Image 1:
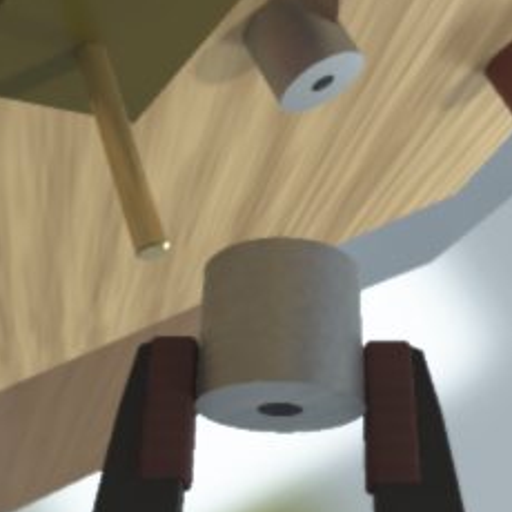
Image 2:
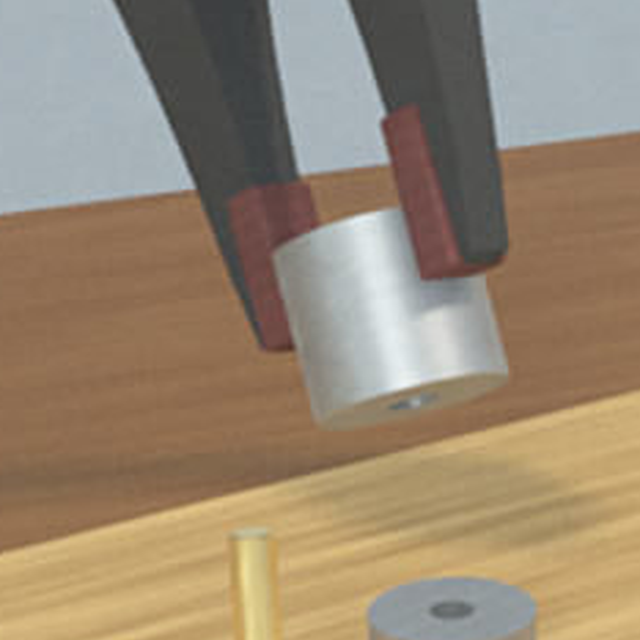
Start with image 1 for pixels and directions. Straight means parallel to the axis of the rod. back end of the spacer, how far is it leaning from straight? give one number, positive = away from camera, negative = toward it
-4°

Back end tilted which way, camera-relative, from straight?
Toward the camera.

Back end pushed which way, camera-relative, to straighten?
Away from the camera.

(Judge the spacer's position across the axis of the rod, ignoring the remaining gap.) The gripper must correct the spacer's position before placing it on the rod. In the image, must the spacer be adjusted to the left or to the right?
To the left

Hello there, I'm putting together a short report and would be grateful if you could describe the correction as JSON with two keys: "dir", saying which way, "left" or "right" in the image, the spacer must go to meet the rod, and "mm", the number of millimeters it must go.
{"dir": "left", "mm": 19.1}

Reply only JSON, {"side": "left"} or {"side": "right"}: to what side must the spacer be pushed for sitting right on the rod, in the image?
{"side": "left"}

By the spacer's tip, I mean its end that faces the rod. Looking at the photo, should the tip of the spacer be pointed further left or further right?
It should be pointed further left.

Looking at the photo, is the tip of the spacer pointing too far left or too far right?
It's pointing too far right.

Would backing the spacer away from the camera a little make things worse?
No

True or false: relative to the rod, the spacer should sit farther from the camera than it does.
True
